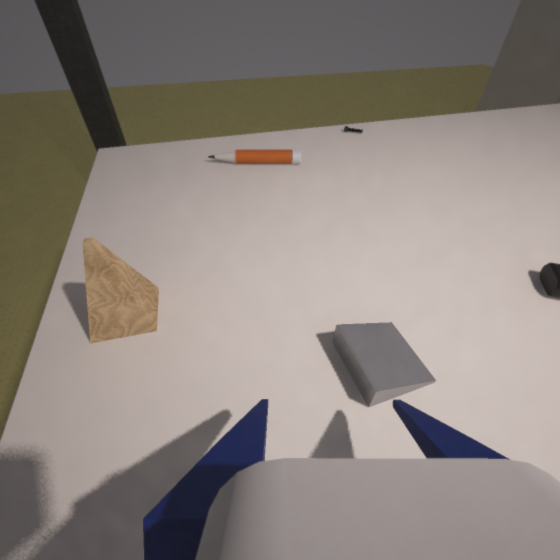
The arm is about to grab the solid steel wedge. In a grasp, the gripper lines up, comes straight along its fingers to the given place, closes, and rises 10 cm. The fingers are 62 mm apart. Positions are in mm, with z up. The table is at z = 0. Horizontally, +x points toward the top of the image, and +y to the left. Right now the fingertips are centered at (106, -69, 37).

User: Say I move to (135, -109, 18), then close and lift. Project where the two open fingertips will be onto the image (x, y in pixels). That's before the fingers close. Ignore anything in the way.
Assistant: (334, 369) and (436, 369)

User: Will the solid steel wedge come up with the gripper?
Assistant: No.
